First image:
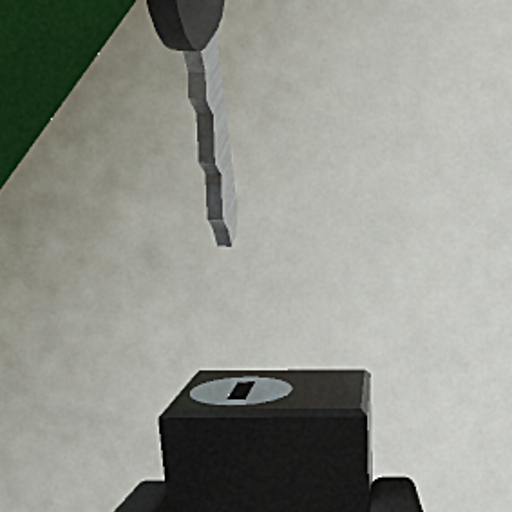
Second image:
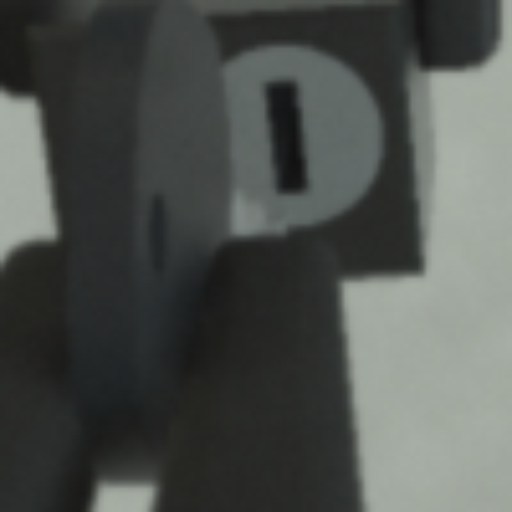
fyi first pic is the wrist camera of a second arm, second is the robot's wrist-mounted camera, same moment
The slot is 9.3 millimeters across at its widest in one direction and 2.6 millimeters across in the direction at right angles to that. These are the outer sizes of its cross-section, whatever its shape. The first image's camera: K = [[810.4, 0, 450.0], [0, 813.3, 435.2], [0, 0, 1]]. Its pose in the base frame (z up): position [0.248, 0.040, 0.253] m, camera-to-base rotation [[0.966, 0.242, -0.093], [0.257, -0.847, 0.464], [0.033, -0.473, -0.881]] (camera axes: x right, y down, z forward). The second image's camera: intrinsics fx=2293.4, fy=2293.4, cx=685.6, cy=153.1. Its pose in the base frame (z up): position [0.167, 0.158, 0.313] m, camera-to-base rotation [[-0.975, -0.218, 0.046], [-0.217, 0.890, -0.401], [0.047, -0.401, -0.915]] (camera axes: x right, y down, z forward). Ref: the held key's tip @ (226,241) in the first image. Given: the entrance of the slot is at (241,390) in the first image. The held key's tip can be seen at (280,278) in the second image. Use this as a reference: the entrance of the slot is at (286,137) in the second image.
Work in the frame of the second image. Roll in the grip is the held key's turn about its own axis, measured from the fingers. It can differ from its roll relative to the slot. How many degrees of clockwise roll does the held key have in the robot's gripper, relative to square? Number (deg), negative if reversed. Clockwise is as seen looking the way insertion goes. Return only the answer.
1
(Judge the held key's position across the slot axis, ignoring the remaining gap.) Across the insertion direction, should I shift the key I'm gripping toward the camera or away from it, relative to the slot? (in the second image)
I should shift it toward the camera.
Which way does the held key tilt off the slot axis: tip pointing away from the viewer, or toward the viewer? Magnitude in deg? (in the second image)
Away, 23°
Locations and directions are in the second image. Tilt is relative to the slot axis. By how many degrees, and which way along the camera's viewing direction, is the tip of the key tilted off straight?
23° away from the camera
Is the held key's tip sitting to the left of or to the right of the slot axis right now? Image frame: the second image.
Right
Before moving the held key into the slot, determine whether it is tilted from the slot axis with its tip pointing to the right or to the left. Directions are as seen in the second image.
Right
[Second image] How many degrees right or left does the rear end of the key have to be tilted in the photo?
10° right.
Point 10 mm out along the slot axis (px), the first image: (236,323)
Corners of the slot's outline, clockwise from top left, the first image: (237,382), (255,381), (245,399), (226,399)
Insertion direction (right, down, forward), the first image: [-0.01, 0.94, 0.33]
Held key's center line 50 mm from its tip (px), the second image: (113,229)
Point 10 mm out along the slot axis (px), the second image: (274,180)
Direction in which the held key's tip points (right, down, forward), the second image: [-0.02, 0.10, 0.99]
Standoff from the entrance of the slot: 21.1 mm
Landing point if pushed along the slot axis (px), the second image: (306,177)
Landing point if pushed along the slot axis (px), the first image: (237,384)
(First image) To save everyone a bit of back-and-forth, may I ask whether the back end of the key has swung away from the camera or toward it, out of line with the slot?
Toward
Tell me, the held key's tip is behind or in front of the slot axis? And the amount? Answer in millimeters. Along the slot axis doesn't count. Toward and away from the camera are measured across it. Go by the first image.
Behind, 3.5 mm
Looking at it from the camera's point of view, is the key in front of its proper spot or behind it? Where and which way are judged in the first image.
behind
